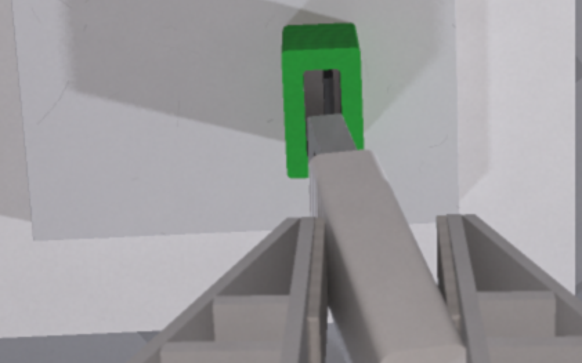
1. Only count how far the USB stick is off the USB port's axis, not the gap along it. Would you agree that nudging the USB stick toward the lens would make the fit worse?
No

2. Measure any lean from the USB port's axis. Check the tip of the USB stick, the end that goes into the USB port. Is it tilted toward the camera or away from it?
Toward the camera

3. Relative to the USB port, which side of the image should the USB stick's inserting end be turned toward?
Right

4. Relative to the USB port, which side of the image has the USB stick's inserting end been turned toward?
Left

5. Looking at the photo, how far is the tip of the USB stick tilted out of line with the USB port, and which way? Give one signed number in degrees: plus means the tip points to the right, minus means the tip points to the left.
-8.4°
